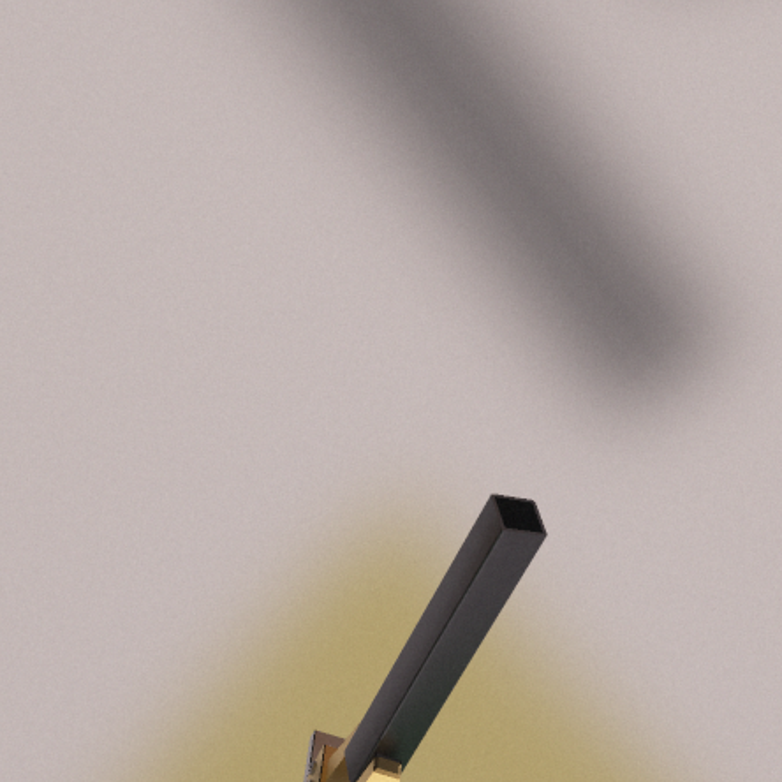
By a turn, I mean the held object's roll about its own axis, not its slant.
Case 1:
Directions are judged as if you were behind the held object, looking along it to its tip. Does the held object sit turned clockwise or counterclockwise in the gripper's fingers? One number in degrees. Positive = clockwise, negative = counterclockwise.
15
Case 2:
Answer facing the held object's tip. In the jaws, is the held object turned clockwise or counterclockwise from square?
counterclockwise
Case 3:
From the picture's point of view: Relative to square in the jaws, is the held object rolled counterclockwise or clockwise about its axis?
counterclockwise
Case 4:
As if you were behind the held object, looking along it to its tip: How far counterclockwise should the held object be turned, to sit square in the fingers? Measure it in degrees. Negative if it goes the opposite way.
15
